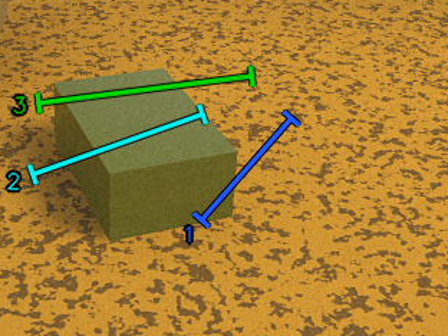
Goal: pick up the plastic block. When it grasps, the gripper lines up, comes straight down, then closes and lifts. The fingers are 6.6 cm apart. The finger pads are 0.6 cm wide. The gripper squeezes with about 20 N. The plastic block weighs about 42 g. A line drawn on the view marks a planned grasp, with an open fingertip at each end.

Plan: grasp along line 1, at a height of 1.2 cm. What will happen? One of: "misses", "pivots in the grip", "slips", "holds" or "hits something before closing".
slips
